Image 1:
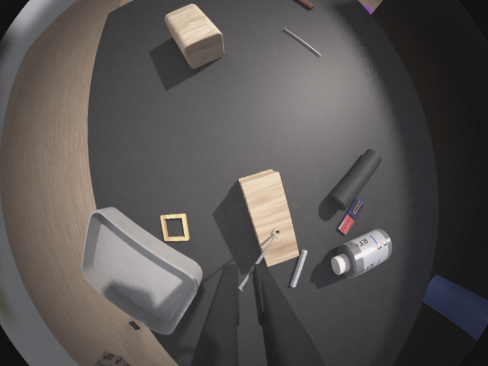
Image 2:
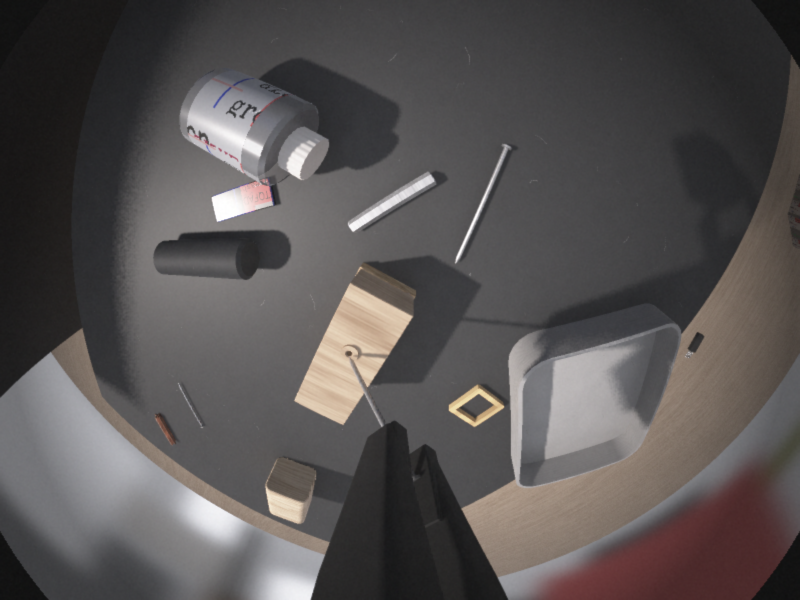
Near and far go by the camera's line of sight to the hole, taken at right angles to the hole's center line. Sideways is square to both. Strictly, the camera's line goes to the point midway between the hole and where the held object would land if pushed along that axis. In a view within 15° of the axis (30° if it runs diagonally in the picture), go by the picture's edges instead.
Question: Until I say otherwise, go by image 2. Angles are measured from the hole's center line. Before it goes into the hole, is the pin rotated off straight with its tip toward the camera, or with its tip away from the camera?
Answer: It's rotated with its tip toward the camera.
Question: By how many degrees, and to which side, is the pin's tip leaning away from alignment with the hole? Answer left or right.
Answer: 33 degrees, left
